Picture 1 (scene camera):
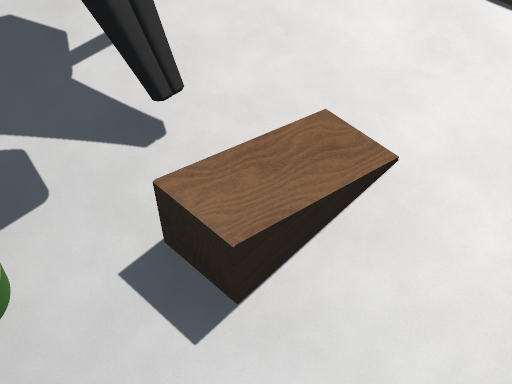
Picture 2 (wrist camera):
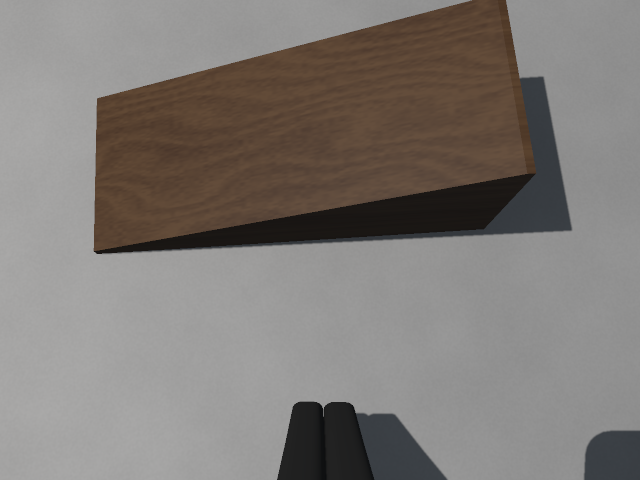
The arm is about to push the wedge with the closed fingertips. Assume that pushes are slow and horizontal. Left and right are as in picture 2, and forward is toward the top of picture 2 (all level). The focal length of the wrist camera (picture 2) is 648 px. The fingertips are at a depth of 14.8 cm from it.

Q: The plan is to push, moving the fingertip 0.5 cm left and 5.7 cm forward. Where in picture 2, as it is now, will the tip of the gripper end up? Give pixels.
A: [300, 185]

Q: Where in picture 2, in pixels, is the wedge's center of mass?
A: [345, 140]

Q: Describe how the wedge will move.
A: It slides, and turns clockwise by about 10° (seen from above).

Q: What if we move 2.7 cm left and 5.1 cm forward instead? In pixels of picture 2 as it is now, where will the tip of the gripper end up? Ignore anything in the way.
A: [212, 210]
